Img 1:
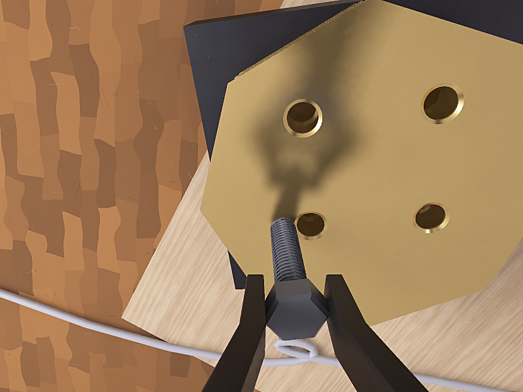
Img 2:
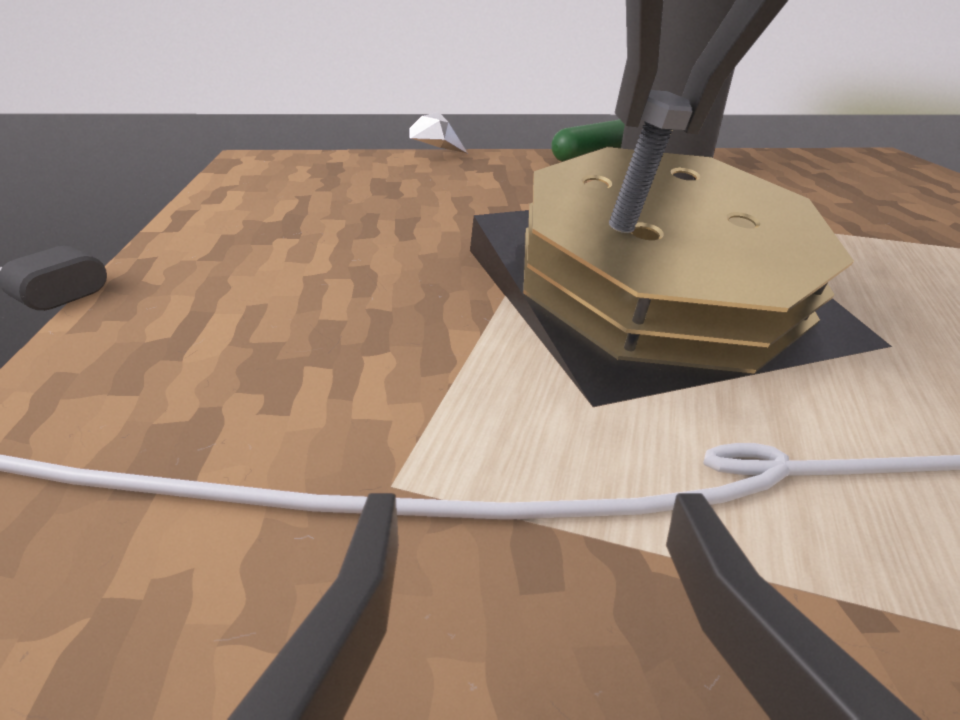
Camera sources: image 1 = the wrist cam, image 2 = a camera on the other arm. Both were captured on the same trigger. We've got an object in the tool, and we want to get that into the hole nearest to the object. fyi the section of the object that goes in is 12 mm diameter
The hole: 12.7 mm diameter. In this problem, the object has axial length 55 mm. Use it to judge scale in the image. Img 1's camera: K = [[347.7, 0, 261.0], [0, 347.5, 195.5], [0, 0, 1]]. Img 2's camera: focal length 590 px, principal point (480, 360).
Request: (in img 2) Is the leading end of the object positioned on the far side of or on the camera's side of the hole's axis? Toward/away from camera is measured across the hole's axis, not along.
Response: camera's side
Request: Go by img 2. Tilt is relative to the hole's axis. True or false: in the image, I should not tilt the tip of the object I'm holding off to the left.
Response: True
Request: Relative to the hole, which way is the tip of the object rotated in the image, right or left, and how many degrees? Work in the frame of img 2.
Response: Left, 5 degrees
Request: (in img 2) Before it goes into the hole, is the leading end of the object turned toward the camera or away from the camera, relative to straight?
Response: toward
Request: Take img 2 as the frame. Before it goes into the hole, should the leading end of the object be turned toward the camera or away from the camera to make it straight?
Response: away
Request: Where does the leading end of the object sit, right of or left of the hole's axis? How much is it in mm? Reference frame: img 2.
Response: left, 11.1 mm
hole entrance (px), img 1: (310, 226)
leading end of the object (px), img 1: (282, 228)
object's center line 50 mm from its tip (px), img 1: (294, 308)
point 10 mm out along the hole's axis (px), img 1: (311, 237)
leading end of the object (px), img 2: (621, 226)
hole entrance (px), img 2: (646, 231)
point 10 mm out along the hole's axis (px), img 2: (652, 211)
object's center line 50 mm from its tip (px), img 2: (663, 112)
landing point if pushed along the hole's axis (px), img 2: (619, 232)
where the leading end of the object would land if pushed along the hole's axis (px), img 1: (283, 225)
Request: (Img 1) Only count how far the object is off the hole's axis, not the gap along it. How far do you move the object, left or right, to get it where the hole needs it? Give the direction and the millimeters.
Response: 12.7 mm right
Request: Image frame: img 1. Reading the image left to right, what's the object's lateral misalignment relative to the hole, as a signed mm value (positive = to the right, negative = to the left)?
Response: -12.7 mm
